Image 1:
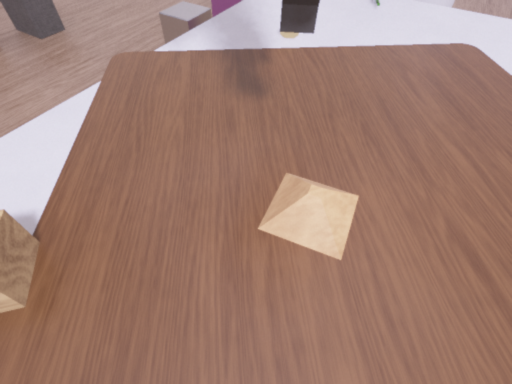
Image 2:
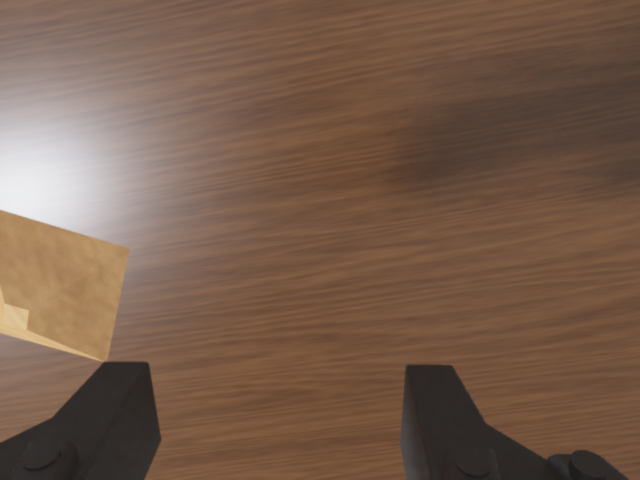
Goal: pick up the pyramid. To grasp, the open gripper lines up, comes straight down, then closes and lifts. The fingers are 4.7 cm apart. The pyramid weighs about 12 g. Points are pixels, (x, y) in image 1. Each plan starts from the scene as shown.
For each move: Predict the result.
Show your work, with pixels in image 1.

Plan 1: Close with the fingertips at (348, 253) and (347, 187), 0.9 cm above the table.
Way in: clear.
The fingers overlap it by 0.6 cm from their tips.
They meet a corner or a slope.
That's too steep for friction to hold.
Answer: It slips out of the fingers as they lift.

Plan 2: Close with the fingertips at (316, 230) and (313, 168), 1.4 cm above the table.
Way in: clear.
The fingers overlap it by 0.6 cm from their tips.
They meet a corner or a slope.
That's too steep for friction to hold.
Answer: It slips out of the fingers as they lift.
